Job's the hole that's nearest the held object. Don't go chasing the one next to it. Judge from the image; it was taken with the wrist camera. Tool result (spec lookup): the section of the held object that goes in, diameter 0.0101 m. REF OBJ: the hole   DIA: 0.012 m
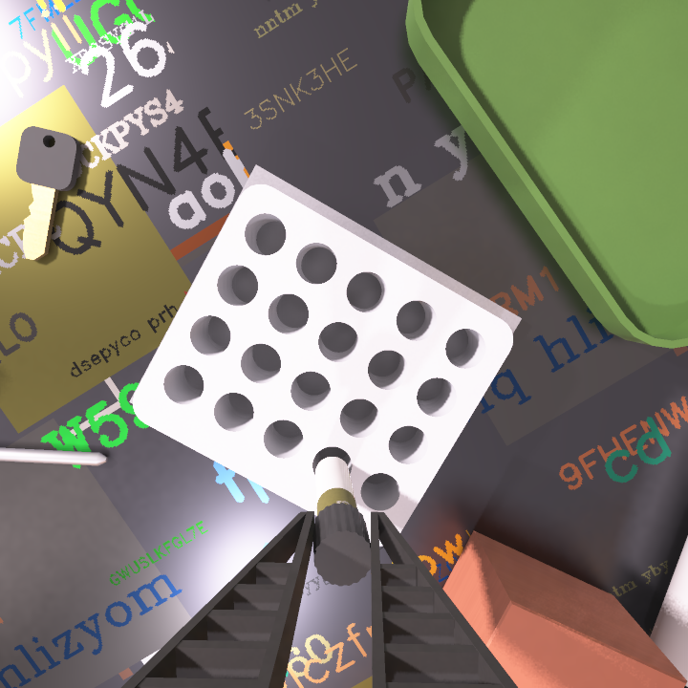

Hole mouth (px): [332, 465]
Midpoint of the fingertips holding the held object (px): [342, 523]
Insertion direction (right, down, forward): [-0.01, -0.12, 0.99]
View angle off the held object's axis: 21 degrees
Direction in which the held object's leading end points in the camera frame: [-0.07, -0.14, 0.99]
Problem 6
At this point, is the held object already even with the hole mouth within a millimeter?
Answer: Yes
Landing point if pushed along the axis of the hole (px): [332, 470]
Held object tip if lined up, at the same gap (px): [332, 466]
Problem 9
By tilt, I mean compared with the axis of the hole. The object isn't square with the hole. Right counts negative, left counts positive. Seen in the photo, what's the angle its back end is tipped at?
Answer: -4°
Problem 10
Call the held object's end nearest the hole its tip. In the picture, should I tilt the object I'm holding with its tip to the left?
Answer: No
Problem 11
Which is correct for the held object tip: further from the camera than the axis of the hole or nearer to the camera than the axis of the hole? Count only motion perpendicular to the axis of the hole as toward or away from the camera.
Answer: Further
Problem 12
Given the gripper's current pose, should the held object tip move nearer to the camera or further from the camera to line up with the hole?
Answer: Nearer
